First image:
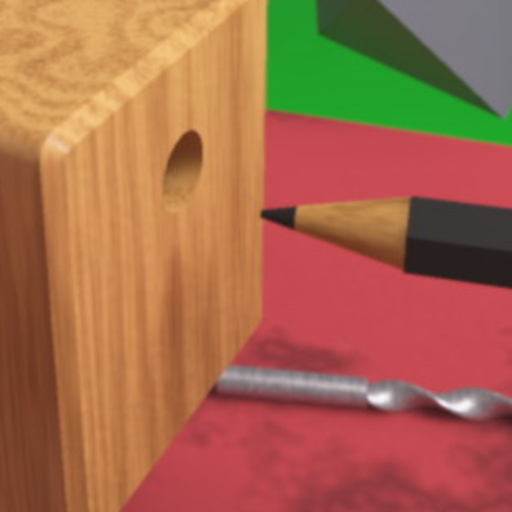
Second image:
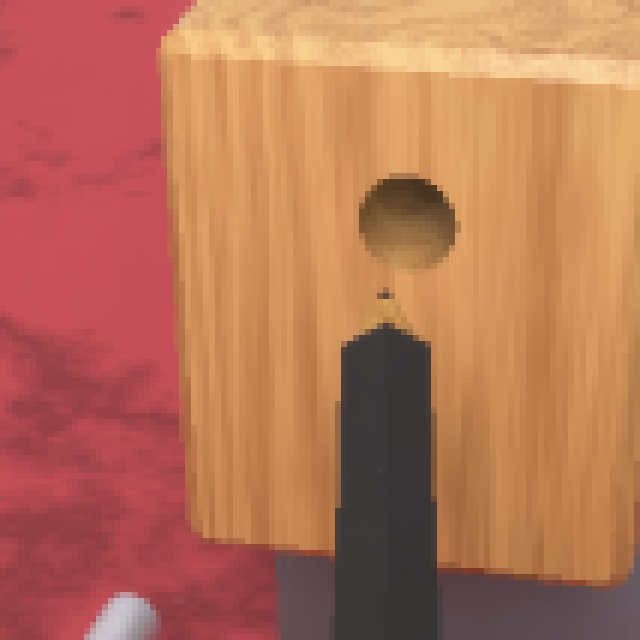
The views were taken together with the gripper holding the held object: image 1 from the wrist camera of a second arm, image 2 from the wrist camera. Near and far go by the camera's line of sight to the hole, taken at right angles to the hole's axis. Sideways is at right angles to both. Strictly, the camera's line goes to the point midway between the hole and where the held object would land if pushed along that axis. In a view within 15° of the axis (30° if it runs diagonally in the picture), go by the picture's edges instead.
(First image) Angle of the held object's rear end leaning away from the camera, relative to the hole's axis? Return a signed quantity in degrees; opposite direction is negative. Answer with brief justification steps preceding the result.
If it were straight, the held object would be seen about 70° from end-on
It's seen about 81° from end-on
Its rear end leans 81 - 70 = 11° away from the camera, so its leading end points towards the camera
Answer: 11
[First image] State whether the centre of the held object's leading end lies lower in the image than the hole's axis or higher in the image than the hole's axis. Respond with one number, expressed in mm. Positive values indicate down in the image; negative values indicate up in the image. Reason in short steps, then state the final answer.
Leading end at (261, 213), hole at (183, 171)
Gap along the axis ≈ 10.1 mm
Pushed straight in, it lands at (184, 191)
Its miss has a component of 18.8 px down in the image
Scale that way ≈ 8.34 px/mm
Offset = 18.8 / 8.34 = 2.3 mm
Answer: 2.3
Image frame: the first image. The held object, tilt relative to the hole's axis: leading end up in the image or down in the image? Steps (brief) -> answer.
Leading end at (261, 213)
20 mm back along its center line: (439, 238)
If it were straight, that would be at (430, 263)
The difference has a component of 26.4 px up in the image
At about 9.16 px/mm, that's 26.4 / 9.16 = 2.9 mm
Its rear end leans asin(2.9 / 20) = 8° that way, so its leading end points down in the image
Answer: down
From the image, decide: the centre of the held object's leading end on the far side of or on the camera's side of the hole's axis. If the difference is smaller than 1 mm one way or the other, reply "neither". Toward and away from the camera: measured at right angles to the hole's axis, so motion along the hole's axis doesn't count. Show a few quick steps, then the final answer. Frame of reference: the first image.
The first image: leading end at (261, 213), hole at (183, 171)
The second image: leading end at (385, 294), hole at (407, 225)
Let g be the gap along the axis, d the offset away from the first image's camera, and s the offset downward in the first image
s ≈ 2.3 mm
In the first image it looks 10.0 mm out along the axis: 0.91 g + 0.41 d = 10.0
In the second image it looks 1.5 mm across the axis (right is positive): 0.99 d - 0.14 s = 1.5
Solving: g = 10.2 mm, d = 1.8 mm
Answer: far side
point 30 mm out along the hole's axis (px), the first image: (431, 241)
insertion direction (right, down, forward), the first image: [-0.84, -0.19, 0.50]
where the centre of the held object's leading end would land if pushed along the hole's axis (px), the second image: (408, 252)
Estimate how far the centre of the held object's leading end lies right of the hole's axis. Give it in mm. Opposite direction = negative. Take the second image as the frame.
1.4
